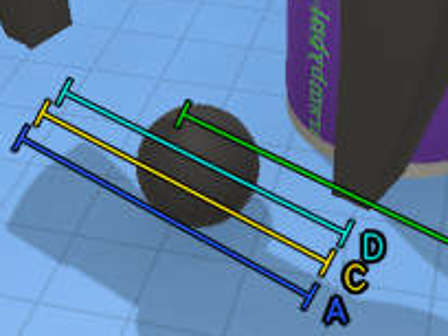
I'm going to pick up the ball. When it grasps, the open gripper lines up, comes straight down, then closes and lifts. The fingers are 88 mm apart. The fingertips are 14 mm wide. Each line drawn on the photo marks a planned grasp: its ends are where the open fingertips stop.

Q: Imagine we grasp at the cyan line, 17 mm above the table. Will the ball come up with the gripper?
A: Yes
